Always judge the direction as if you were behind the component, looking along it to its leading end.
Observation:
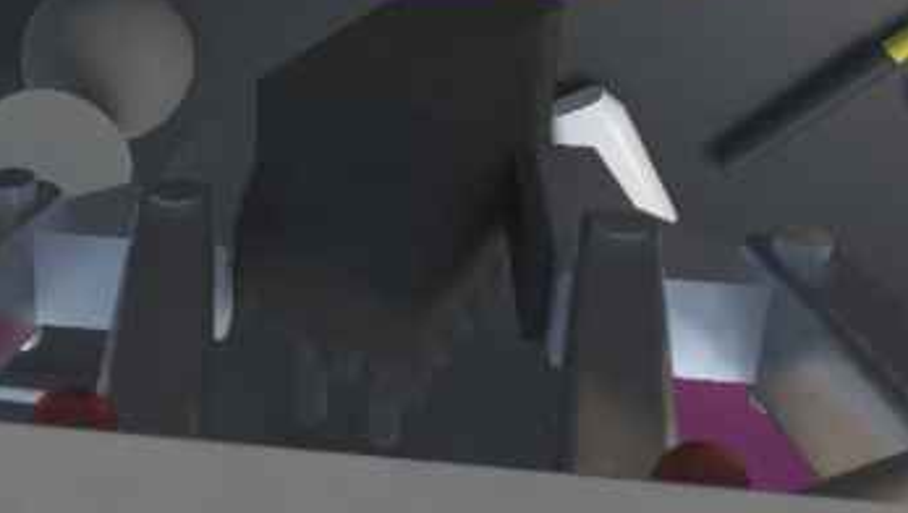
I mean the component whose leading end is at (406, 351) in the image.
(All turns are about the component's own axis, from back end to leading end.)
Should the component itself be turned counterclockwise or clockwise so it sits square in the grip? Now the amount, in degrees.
Counterclockwise, 21°
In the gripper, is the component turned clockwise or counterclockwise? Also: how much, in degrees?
Clockwise, 21°
